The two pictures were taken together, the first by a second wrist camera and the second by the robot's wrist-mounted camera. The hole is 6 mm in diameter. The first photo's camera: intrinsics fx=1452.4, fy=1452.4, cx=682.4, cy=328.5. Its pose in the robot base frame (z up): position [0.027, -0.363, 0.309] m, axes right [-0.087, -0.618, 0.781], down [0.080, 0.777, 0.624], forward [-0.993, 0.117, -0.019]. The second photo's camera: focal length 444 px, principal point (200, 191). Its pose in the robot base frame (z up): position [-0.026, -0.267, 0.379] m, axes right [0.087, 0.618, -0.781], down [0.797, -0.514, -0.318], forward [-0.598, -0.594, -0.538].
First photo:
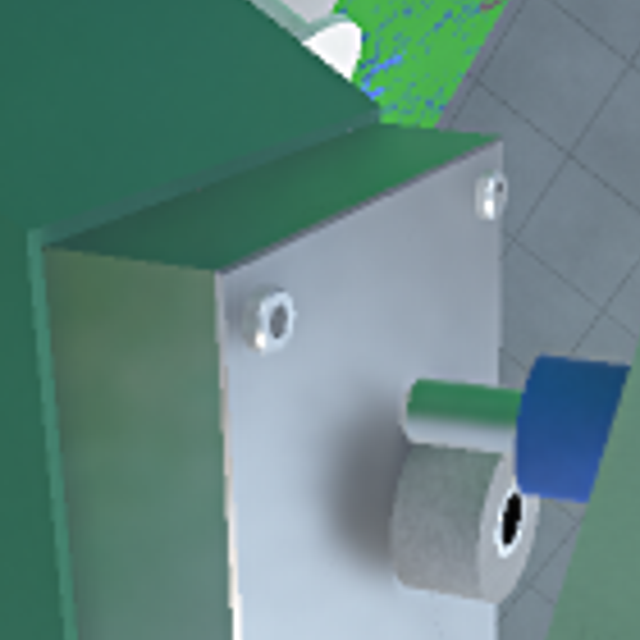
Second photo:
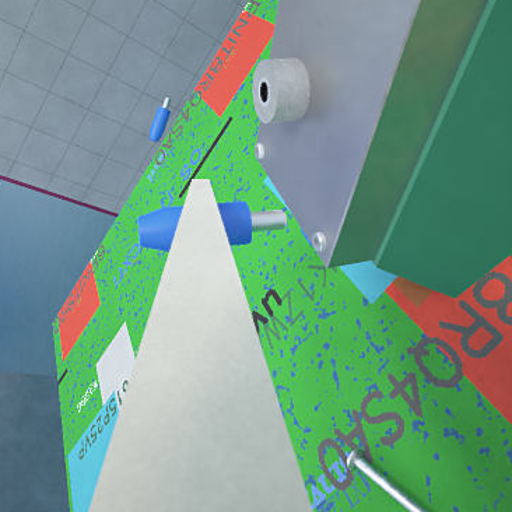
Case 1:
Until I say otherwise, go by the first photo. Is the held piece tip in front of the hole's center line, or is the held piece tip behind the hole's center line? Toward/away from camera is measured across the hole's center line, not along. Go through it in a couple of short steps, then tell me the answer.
The first photo: tip at (408, 408), hole at (511, 519)
The second photo: tip at (284, 219), hole at (264, 92)
Let g be the gap along the axis, d the offset away from the first photo's camera, and s the offset downward in the first photo
s ≈ -8.6 mm
In the first photo it looks -10.2 mm out along the axis: 0.95 g + 0.32 d + 0.01 s = -10.2
In the second photo it looks 34.6 mm across the axis (down is positive): -0.81 d - 0.58 s = 34.6
Solving: g = 1.7 mm, d = -36.6 mm
=> in front
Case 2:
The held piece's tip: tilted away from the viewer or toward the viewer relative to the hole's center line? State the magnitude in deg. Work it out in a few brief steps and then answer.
If it were straight, the held piece would be seen about 67° from end-on
It's seen about 71° from end-on
Its tail end leans 71 - 67 = 4° away from the viewer, so its tip points toward the viewer
=> toward, 4°
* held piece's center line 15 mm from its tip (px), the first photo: (581, 430)
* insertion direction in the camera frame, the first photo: [-0.96, -0.14, 0.23]
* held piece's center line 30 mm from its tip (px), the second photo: (176, 228)
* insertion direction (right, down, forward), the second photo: [0.96, -0.12, 0.24]
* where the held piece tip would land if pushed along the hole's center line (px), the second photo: (289, 218)
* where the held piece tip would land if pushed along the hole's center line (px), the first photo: (389, 405)
